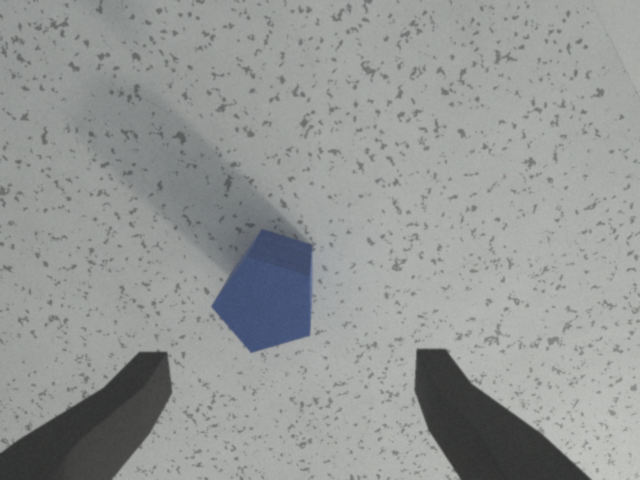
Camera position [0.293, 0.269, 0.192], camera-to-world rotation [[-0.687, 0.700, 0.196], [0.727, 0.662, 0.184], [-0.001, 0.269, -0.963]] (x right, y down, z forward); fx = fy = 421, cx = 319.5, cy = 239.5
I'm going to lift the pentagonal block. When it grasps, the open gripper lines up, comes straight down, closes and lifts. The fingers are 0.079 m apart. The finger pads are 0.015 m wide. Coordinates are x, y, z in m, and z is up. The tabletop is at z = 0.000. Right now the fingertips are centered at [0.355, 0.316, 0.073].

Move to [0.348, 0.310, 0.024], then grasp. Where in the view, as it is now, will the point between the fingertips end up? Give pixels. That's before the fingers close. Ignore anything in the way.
[302, 288]

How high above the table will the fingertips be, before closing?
0.024 m

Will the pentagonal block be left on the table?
No

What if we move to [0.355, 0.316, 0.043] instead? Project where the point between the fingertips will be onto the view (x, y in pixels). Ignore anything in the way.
[297, 328]

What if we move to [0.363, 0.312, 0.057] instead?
[273, 353]

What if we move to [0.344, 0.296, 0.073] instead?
[270, 310]

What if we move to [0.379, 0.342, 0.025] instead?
[306, 379]
